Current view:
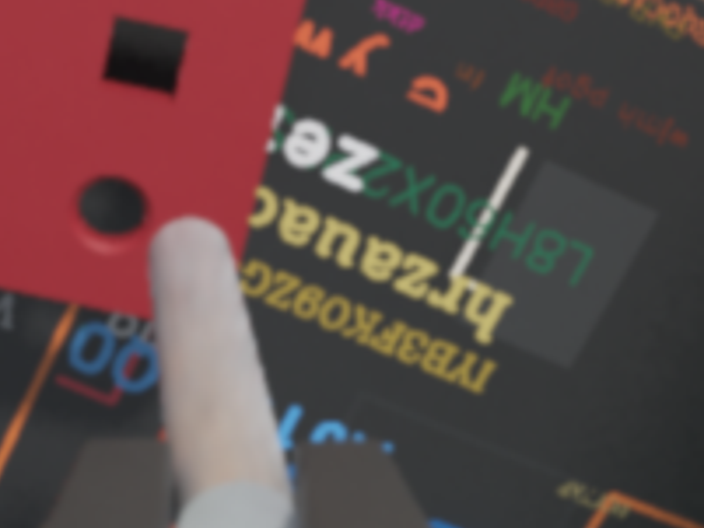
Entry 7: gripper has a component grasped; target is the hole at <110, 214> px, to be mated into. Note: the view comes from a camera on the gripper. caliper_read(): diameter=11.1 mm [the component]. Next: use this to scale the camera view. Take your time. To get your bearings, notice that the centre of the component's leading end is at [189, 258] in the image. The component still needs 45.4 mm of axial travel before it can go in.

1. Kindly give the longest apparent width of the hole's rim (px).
70 px
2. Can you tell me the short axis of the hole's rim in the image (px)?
65 px
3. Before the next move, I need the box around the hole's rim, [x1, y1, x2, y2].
[75, 181, 145, 246]
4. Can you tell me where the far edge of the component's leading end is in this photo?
[184, 296]
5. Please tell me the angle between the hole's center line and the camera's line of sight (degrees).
20°
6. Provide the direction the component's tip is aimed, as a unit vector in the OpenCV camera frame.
[-0.08, -0.23, 0.97]
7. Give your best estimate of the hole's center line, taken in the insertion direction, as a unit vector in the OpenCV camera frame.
[0.00, -0.27, 0.96]
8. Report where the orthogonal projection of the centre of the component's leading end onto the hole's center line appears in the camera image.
[89, 326]
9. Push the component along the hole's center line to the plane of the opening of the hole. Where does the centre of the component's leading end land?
[193, 155]
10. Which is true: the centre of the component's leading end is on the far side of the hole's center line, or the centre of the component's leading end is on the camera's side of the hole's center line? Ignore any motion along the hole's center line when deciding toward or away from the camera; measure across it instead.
Camera's side
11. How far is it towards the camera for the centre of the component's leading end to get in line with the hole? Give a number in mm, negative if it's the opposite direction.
-11.7
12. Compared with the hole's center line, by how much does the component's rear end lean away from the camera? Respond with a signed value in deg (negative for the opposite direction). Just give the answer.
-3
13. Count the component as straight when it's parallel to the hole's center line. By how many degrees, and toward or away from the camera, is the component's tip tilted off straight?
3 degrees, away from the camera.
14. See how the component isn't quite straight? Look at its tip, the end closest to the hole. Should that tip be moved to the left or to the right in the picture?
Right
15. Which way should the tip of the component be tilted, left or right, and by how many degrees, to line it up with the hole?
Right, 4 degrees
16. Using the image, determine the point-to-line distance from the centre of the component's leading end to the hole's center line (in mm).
17.0 mm
